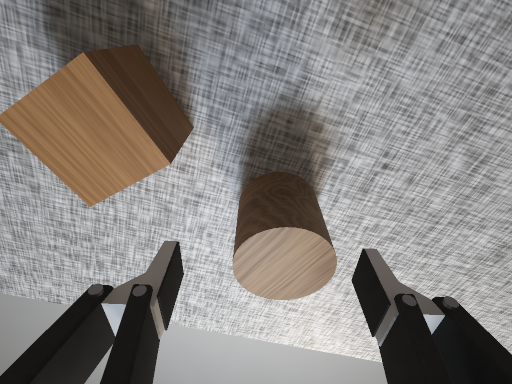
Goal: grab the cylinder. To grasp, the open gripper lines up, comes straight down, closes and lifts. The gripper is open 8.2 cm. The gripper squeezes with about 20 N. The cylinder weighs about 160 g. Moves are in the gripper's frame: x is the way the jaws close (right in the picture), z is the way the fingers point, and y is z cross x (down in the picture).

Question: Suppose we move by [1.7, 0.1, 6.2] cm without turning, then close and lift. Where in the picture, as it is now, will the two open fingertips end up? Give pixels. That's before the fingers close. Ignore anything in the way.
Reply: [229, 191] and [351, 196]

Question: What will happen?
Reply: A finger catches its edge, and pushes it aside.

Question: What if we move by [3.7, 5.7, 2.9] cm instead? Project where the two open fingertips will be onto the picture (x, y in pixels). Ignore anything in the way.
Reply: [256, 287] and [376, 292]
